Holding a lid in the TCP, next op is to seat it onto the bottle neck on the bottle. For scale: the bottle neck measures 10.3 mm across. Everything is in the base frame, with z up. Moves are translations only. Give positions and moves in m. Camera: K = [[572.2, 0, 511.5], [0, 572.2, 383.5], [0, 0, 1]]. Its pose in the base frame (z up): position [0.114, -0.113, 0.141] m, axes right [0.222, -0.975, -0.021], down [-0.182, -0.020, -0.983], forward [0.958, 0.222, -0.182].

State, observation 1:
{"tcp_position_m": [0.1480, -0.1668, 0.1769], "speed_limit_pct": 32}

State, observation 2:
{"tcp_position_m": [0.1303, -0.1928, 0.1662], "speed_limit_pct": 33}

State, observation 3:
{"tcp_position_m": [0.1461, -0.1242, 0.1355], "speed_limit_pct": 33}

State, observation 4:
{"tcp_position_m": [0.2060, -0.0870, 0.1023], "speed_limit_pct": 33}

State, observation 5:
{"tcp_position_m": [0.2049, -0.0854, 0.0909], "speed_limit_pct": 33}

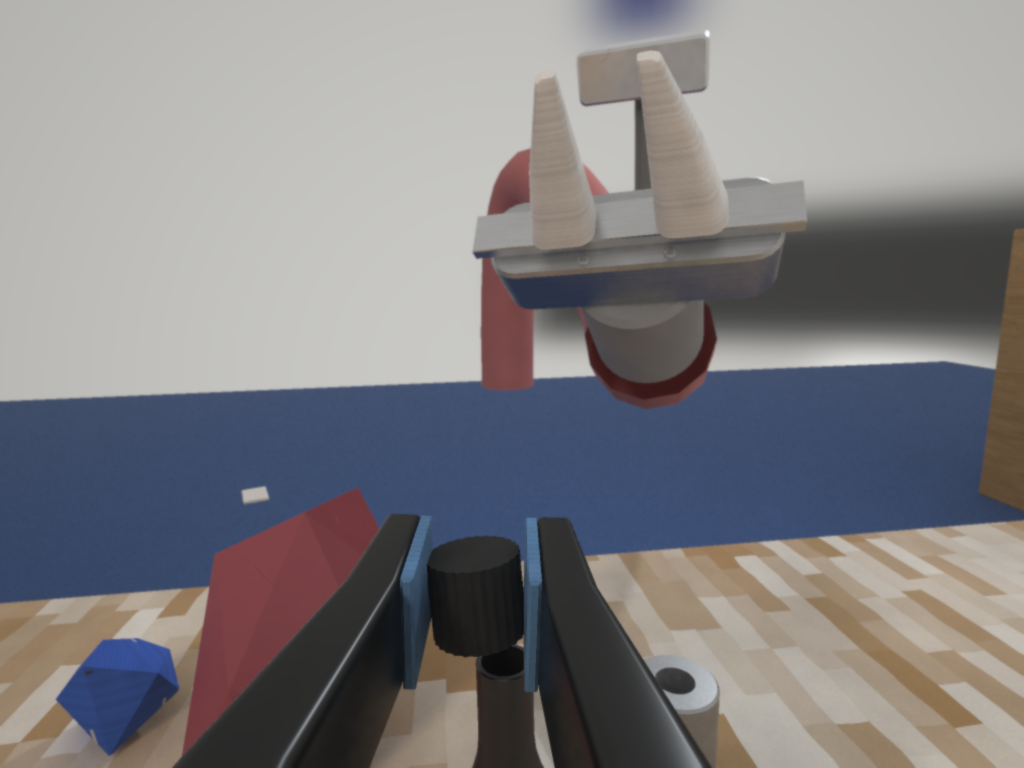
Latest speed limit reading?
33%
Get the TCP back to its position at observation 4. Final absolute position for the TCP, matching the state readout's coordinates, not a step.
[0.2060, -0.0870, 0.1023]
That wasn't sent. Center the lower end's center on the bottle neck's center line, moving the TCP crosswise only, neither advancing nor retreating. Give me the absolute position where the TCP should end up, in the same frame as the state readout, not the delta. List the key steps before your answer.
Now at [0.2049, -0.0854, 0.0909]
Move by [0.0029, -0.0034, 0.0000]
x: 0.2049 + 0.0029 = 0.2078
y: -0.0854 - 0.0034 = -0.0888
z: 0.0909 + 0.0000 = 0.0909
Final answer: [0.2078, -0.0888, 0.0909]
